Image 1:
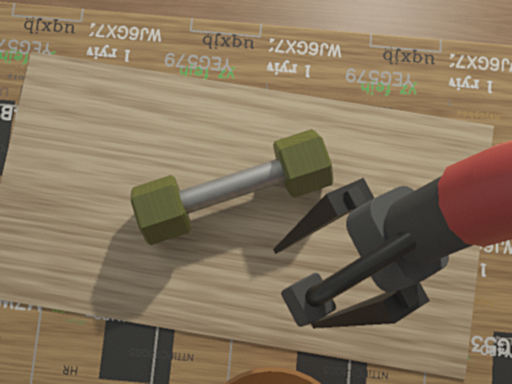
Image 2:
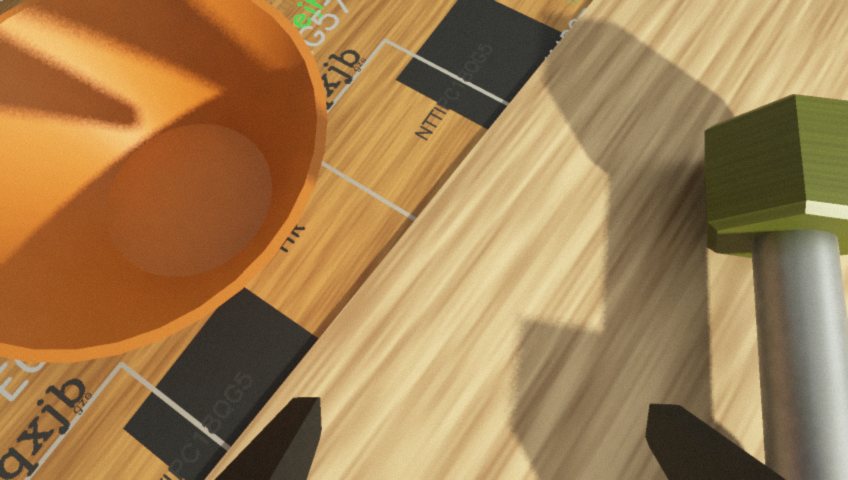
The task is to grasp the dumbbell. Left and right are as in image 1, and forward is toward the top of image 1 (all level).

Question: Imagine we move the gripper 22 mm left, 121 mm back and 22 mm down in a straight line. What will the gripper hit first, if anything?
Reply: Nothing
